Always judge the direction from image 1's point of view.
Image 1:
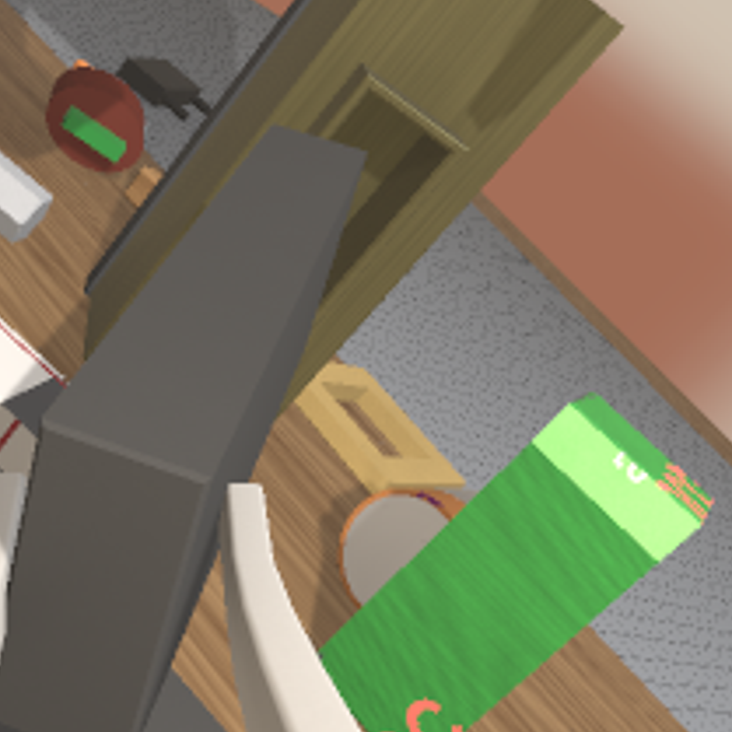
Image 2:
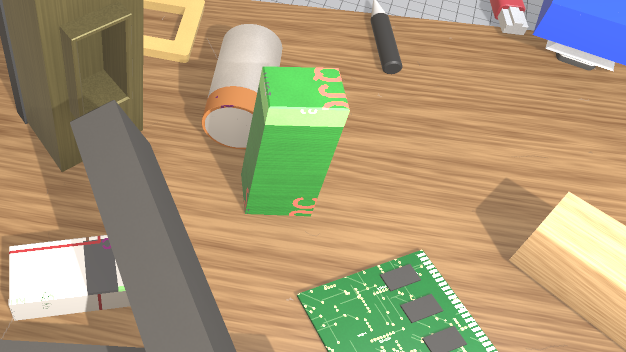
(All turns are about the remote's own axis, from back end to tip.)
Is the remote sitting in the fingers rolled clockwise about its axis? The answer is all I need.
yes
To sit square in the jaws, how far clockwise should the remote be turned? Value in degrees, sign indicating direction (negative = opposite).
-10
